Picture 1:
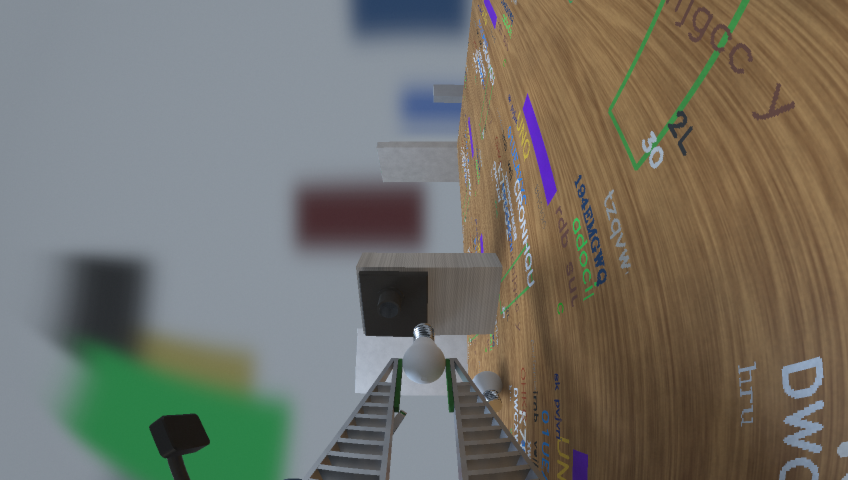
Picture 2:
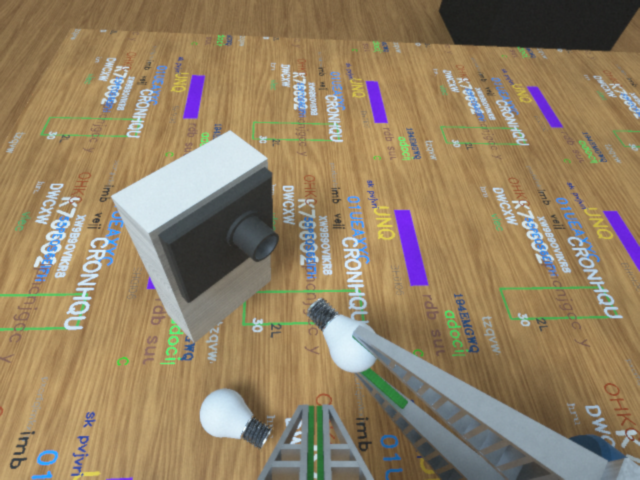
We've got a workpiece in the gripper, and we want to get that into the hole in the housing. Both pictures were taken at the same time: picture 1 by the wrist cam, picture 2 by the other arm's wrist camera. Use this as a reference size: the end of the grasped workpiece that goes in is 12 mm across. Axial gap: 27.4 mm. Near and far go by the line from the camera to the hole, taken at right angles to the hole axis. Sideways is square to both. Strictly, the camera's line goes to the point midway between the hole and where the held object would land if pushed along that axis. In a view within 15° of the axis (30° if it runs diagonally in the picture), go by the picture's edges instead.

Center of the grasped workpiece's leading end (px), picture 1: (423, 330)
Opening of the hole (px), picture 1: (388, 310)
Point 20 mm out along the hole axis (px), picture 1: (385, 328)
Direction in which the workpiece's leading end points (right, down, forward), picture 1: [0.00, -0.42, 0.91]
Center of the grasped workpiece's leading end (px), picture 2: (314, 306)
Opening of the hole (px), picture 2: (266, 247)
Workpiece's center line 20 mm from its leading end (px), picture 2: (345, 337)
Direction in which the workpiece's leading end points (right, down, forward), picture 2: [-0.68, -0.62, 0.39]
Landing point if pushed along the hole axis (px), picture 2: (274, 270)
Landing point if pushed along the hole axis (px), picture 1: (424, 305)
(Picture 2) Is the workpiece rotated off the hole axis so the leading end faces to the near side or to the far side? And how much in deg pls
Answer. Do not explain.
1 degree to the far side
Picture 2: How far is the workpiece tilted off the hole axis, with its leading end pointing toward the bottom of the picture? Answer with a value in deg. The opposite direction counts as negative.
-4
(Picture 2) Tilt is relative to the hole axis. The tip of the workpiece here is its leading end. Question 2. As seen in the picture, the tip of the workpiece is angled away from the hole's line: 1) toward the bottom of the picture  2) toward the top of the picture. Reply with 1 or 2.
2
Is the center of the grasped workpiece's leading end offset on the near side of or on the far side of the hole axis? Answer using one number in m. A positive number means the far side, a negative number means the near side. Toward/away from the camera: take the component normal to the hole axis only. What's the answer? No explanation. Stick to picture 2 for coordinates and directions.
0.0233
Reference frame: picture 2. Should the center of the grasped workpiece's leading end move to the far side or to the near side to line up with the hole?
Near side
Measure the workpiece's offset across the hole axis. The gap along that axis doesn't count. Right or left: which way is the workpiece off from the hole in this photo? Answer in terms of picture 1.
It's off to the right.
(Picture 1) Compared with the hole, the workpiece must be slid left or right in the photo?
Left
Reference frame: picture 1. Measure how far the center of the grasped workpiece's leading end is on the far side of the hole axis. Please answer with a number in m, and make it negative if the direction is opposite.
-0.0071
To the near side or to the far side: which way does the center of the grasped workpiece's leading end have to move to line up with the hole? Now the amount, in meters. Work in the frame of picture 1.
0.0071 m to the far side
